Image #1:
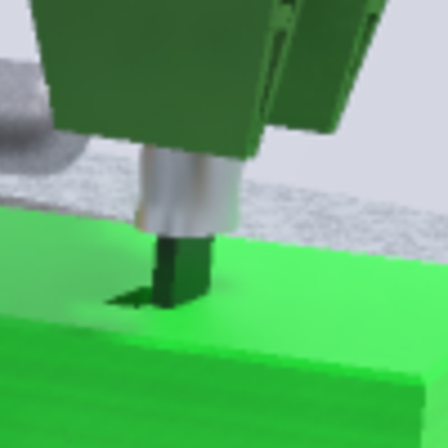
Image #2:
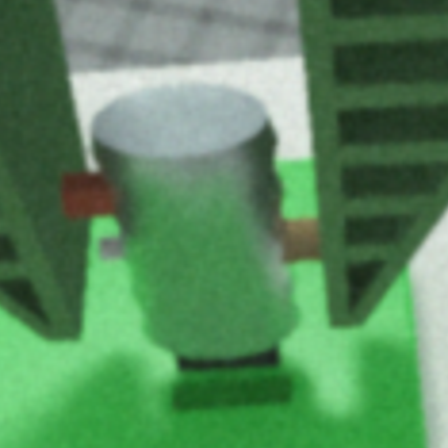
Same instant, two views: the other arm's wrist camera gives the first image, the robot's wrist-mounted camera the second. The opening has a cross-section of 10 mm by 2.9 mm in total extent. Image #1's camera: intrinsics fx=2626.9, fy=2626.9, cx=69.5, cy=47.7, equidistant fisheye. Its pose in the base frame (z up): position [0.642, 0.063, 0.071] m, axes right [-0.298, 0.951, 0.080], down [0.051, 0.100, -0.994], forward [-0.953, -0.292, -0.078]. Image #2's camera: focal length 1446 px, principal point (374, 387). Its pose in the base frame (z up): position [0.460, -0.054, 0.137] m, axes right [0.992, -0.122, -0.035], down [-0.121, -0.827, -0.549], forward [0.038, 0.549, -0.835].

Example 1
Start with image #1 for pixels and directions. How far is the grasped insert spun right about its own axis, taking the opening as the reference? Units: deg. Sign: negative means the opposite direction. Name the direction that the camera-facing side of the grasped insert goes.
-1
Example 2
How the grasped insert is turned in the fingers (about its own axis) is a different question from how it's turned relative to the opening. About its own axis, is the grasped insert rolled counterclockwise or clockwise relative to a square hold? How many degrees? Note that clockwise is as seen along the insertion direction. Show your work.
Across its tip, its midline runs from (170, 299) to (190, 302)
Square in the fingers, that would run from (170, 299) to (190, 302)
So it's rolled about 0°
Final answer: 0 deg
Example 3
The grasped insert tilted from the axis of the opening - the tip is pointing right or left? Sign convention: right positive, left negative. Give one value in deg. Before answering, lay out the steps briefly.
Tip at (180, 300)
10 mm back along its center line: (191, 169)
If it were straight, that would be at (191, 169)
The difference has a component of 0.0 px right
At about 13.31 px/mm, that's 0.0 / 13.31 = 0.0 mm
Its top leans asin(0.0 / 10) = 0° that way
Final answer: 0
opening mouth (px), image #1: (141, 296)
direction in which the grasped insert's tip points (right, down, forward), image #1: [-0.08, 0.99, 0.08]
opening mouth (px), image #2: (232, 392)
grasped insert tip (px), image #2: (230, 361)
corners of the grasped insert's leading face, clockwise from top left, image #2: (180, 356), (279, 350), (280, 366), (180, 372)
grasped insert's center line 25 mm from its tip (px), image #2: (187, 157)
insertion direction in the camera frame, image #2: [0.03, 0.55, 0.83]
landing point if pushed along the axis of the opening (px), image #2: (230, 362)
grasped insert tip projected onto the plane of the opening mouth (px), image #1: (180, 302)
